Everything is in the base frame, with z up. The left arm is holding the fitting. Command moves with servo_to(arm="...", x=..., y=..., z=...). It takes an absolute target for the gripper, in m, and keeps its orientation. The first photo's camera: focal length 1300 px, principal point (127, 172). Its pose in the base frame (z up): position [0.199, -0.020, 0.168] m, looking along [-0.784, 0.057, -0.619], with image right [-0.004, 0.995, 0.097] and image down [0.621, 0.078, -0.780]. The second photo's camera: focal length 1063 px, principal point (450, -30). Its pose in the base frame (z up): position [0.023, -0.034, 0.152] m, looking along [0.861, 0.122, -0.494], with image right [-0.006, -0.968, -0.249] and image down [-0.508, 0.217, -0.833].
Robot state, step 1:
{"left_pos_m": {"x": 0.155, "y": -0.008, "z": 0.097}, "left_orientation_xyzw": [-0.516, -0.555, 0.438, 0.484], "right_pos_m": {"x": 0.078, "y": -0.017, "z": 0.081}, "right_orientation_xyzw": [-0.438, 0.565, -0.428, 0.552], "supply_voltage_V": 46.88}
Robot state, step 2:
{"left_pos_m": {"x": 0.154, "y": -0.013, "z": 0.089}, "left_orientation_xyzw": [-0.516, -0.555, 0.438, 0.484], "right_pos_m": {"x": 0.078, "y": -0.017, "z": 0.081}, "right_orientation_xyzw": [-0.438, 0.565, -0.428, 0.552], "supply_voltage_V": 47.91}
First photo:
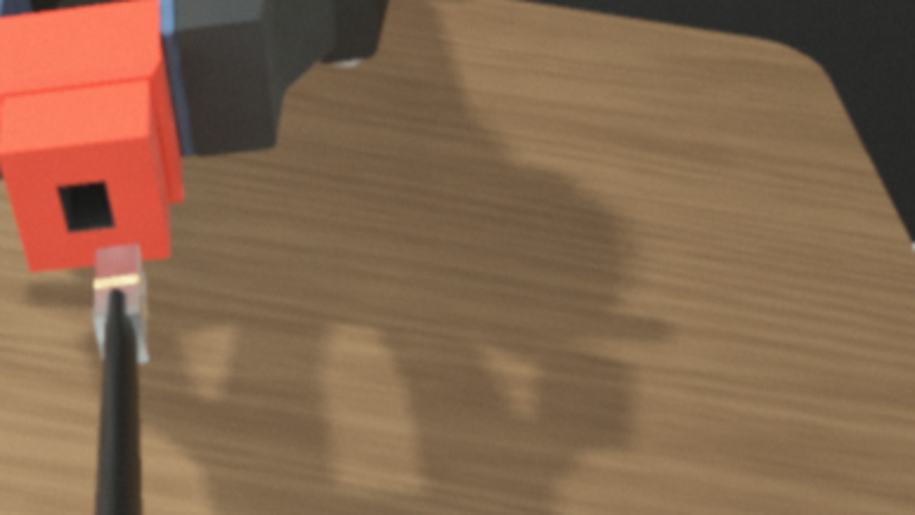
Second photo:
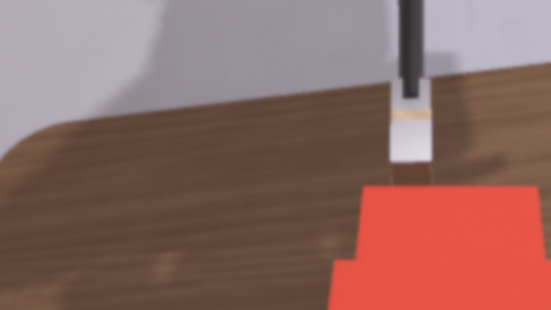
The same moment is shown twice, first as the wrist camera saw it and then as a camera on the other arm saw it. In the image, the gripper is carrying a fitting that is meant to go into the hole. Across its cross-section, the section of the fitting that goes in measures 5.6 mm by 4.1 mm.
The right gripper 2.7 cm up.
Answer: servo_to(arm="right", x=0.078, y=-0.017, z=0.108)
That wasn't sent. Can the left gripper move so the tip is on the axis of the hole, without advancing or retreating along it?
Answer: servo_to(arm="left", x=0.154, y=-0.017, z=0.087)
